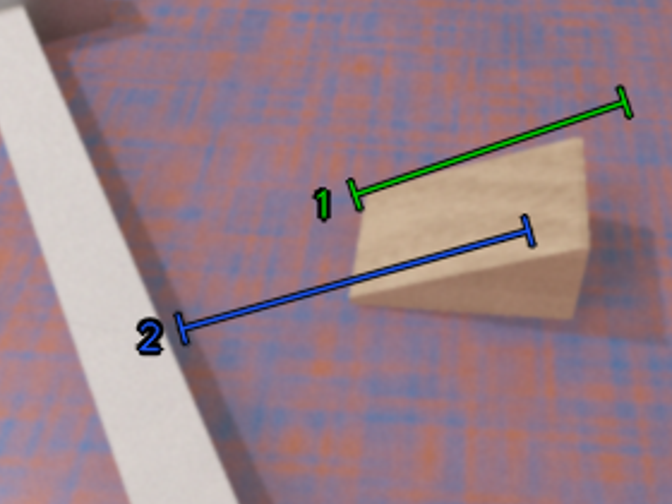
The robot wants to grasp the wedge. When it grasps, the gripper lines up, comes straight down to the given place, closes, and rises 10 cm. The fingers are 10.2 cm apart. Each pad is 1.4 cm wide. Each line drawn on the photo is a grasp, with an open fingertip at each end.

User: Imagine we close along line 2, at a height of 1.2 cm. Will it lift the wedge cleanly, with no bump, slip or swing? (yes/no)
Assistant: no
